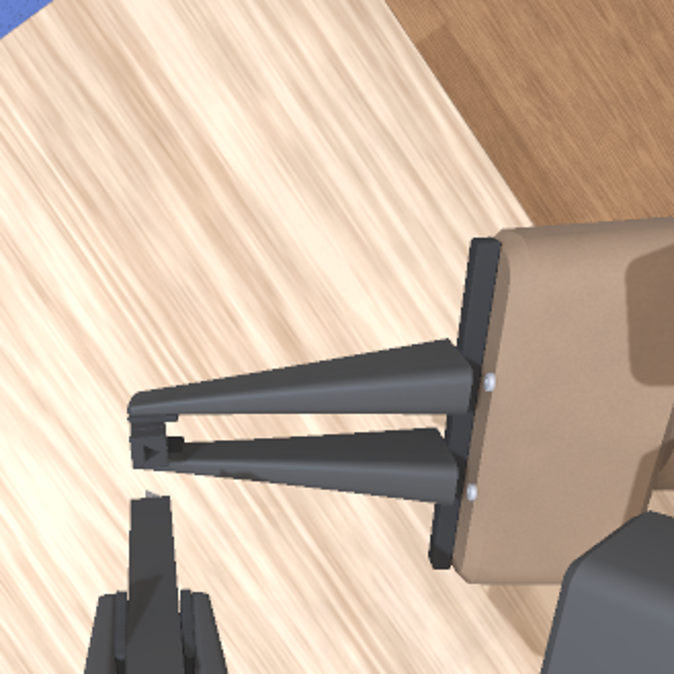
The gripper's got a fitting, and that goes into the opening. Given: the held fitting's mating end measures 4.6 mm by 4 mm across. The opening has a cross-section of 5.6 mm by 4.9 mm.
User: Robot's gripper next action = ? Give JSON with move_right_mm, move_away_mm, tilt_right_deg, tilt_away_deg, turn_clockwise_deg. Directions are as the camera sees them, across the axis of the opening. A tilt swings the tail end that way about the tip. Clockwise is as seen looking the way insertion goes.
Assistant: {"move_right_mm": -0.1, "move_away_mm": -0.3, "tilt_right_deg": 0, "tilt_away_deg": 0, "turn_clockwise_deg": 0}
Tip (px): [150, 496]
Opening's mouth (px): [149, 453]
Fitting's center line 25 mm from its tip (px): [152, 543]
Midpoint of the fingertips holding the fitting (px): [154, 609]
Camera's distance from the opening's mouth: 21.4 cm
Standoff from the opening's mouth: 27.9 mm
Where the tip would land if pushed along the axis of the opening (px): [149, 454]
